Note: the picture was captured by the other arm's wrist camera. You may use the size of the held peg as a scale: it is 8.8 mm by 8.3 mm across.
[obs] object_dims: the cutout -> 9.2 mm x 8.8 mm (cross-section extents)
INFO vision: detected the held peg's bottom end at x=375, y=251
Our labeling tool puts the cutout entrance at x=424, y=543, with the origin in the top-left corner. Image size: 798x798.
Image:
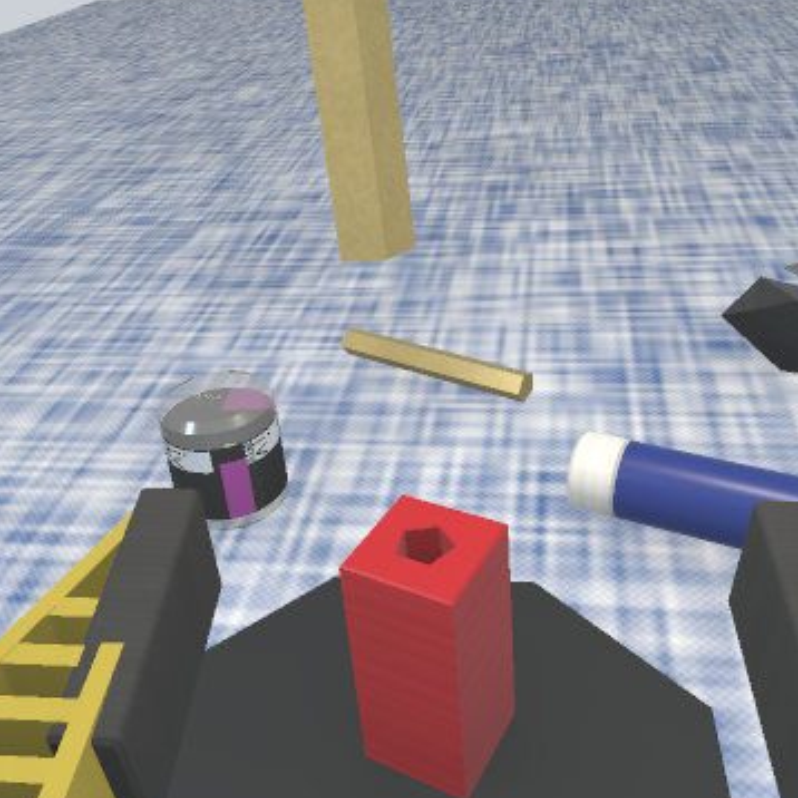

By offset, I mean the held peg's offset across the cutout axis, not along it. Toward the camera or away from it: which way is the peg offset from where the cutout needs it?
Toward
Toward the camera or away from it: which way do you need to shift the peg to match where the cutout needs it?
Away
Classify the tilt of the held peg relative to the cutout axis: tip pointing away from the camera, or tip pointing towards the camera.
Towards
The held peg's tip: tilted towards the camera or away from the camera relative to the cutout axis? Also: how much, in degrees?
Towards, 7.8°
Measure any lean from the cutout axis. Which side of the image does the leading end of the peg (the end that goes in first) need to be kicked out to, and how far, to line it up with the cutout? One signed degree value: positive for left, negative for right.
1.9°
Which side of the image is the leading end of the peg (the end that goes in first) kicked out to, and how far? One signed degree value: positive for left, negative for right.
-1.9°
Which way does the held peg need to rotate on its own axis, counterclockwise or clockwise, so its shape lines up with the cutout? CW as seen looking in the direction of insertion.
Clockwise
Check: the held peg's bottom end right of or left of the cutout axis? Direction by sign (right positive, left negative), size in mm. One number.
-2.9
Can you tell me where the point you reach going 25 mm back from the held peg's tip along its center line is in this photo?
x=344, y=20
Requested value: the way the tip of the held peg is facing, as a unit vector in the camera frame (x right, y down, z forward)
[0.13, 0.94, 0.33]
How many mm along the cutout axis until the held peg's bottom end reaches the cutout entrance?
57.1 mm
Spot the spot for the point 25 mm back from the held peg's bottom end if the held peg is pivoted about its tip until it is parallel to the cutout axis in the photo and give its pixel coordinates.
x=352, y=21
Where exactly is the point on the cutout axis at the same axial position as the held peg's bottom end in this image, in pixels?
x=394, y=198
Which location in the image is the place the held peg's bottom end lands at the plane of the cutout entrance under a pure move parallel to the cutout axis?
x=412, y=628
